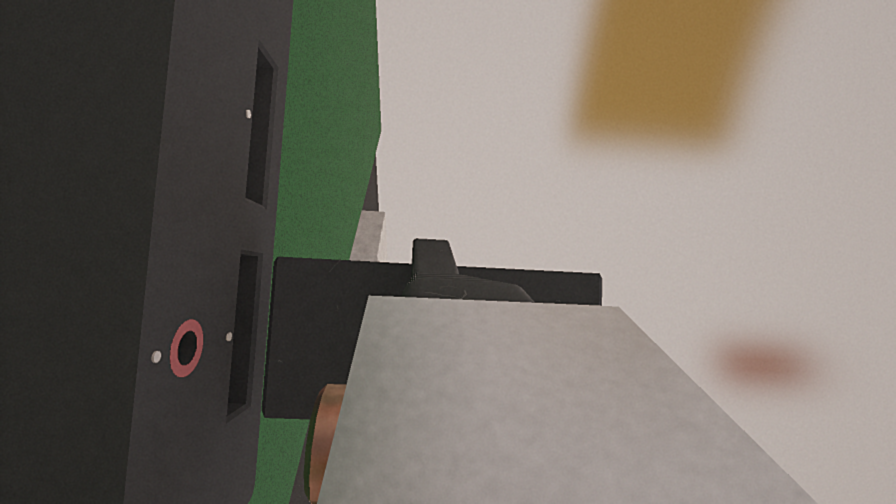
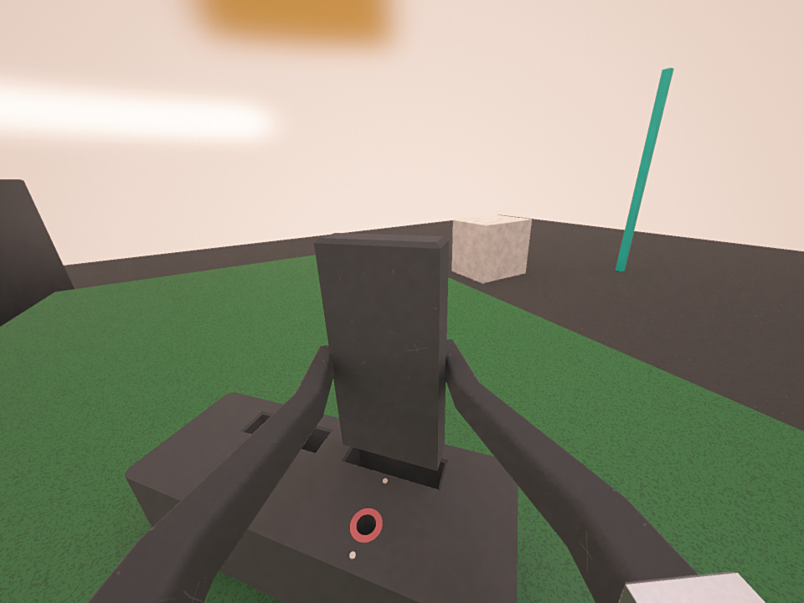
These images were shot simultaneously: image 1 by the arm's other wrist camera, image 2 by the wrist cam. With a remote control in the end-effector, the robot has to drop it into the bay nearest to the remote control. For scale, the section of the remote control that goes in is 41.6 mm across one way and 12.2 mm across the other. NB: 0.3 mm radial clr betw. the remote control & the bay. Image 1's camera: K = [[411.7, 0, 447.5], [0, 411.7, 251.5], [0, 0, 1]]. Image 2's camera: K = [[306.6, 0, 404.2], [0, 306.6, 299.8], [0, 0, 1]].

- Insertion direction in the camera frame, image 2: [0.03, 0.93, 0.38]
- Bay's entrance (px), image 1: x=246, y=331
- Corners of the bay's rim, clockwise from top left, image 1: x=242, y=253, x=261, y=256, x=249, y=403, x=228, y=418
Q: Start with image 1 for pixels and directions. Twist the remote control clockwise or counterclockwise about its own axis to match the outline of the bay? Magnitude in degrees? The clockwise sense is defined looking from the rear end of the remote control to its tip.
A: 0.0°
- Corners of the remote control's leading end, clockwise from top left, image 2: x=357, y=429, x=440, y=450, x=434, y=469, x=347, y=445
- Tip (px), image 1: x=274, y=332
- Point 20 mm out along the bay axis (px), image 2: x=391, y=425
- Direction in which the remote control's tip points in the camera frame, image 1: [-1.00, -0.05, -0.05]
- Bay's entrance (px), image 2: x=394, y=460
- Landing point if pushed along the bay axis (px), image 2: x=394, y=460
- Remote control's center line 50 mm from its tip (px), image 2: x=387, y=346
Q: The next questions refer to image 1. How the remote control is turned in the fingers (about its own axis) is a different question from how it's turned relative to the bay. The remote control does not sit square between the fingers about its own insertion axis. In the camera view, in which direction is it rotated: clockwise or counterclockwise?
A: Clockwise
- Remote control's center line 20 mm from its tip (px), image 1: x=347, y=336
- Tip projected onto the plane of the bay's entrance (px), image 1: x=245, y=331
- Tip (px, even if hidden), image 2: x=393, y=448
